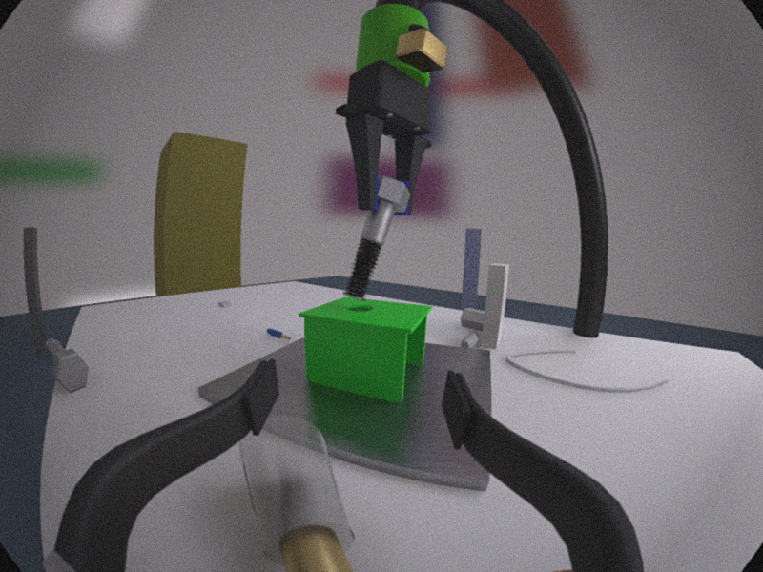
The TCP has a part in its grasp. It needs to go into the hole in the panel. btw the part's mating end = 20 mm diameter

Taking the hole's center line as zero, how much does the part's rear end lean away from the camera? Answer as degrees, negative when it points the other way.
7.8
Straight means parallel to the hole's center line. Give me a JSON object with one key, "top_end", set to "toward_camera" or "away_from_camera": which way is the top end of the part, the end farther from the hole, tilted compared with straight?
{"top_end": "away_from_camera"}
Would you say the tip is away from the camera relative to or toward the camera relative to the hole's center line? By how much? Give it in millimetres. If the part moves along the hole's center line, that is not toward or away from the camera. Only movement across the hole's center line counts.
Unclear from this view: somewhere between 5.0 mm toward and 10.0 mm away. A closer look or another angle would help.
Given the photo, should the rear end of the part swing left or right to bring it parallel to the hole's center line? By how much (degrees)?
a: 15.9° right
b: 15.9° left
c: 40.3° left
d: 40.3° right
b
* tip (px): [354, 297]
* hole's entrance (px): [358, 307]
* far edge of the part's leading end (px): [353, 296]
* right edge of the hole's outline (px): [371, 307]
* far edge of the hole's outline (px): [358, 304]
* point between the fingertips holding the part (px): [385, 212]
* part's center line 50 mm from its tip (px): [373, 237]
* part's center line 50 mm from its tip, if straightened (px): [356, 233]
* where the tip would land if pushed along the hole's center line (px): [353, 308]
